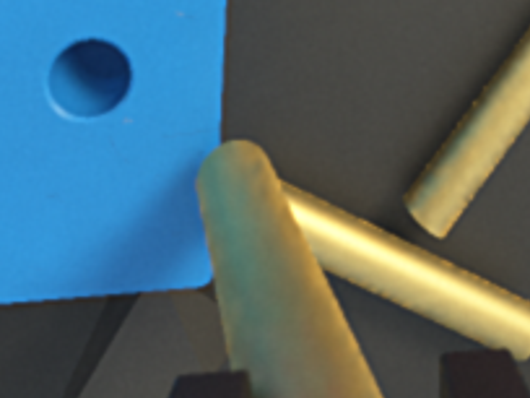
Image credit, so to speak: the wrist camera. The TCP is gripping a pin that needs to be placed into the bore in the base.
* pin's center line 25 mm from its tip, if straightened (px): (234, 263)
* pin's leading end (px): (234, 178)
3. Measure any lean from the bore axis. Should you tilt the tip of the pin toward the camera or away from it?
toward
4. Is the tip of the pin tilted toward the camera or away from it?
away
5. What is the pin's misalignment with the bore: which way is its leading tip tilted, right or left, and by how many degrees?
Left, 7 degrees
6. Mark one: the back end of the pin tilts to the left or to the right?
right
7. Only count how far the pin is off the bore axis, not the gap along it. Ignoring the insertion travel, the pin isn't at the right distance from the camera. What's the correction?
Bring it closer to the camera.
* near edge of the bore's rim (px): (99, 41)
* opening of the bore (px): (89, 79)
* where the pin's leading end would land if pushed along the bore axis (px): (234, 165)
